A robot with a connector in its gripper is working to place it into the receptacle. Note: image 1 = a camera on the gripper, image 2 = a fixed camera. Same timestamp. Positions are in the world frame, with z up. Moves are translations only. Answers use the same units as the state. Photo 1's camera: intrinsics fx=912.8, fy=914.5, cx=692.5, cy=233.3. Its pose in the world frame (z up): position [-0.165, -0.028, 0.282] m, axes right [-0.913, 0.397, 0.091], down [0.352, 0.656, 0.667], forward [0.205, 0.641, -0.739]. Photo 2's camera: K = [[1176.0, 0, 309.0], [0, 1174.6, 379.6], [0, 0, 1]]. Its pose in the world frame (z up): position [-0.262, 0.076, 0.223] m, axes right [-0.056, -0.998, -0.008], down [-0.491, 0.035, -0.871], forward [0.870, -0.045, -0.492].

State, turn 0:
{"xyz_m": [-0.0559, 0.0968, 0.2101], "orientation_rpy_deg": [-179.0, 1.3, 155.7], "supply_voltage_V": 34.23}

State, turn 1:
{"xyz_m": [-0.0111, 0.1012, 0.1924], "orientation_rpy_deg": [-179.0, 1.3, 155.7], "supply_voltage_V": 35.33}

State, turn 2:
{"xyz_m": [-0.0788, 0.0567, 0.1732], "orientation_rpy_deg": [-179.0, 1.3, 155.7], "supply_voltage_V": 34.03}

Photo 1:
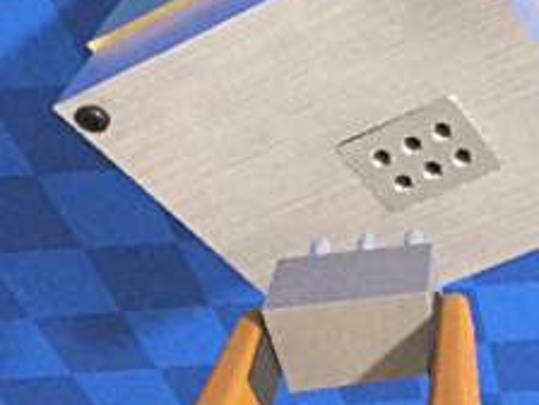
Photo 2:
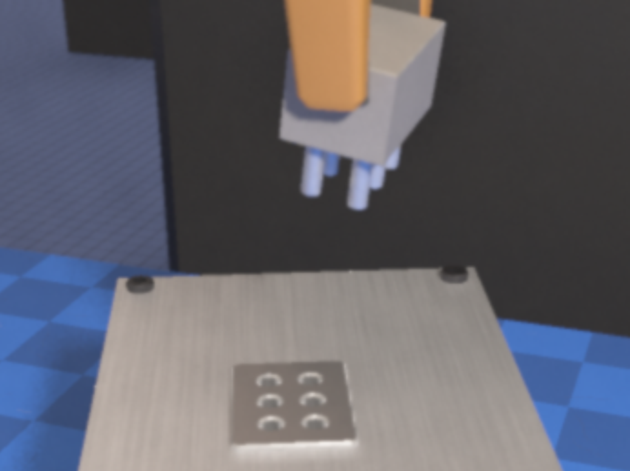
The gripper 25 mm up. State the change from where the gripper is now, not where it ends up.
[0.0000, 0.0000, 0.0250]
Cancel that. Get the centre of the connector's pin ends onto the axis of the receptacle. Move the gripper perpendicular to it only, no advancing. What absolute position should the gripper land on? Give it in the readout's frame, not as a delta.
[-0.0757, 0.0671, 0.1732]
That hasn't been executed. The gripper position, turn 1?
[-0.0111, 0.1012, 0.1924]
